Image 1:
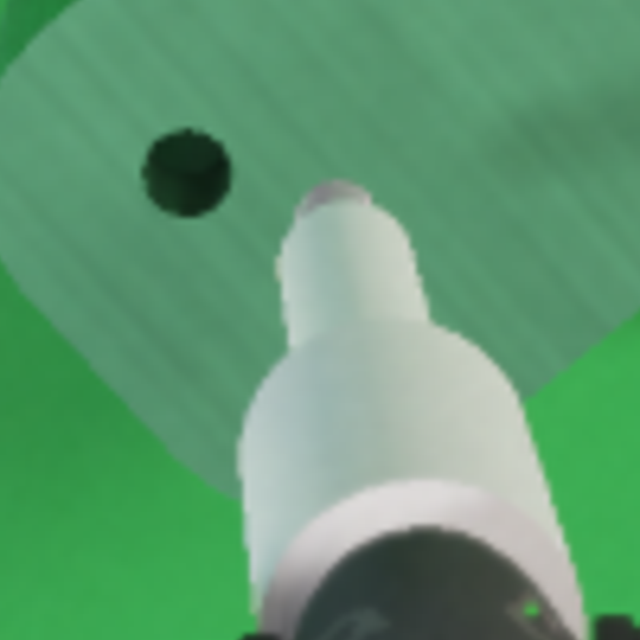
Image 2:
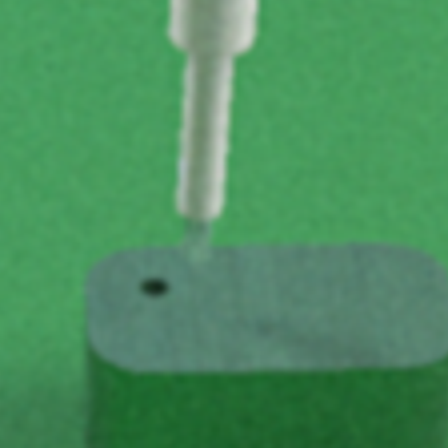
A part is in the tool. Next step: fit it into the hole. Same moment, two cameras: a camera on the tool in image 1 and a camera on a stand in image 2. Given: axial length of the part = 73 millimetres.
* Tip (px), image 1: (336, 219)
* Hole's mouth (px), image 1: (187, 173)
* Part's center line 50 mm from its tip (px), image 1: (412, 591)
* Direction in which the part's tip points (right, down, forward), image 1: [-0.08, -0.36, 0.93]
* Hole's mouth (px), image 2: (154, 287)
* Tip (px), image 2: (195, 256)
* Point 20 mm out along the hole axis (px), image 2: (158, 167)
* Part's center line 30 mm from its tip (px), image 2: (209, 69)
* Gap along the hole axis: 0.83 cm
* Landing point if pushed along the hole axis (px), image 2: (193, 305)
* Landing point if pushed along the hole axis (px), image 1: (330, 172)
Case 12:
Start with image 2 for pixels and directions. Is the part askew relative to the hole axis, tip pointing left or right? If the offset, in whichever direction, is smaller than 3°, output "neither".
neither
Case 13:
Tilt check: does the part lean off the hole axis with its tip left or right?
Left
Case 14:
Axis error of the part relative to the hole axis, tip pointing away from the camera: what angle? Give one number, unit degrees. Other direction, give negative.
0
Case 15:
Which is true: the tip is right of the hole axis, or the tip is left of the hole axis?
Right
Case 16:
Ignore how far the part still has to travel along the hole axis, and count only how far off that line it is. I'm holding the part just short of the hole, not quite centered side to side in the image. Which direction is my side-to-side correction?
Leftward.
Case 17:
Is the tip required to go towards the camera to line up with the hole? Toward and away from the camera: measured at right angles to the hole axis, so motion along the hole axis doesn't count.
No
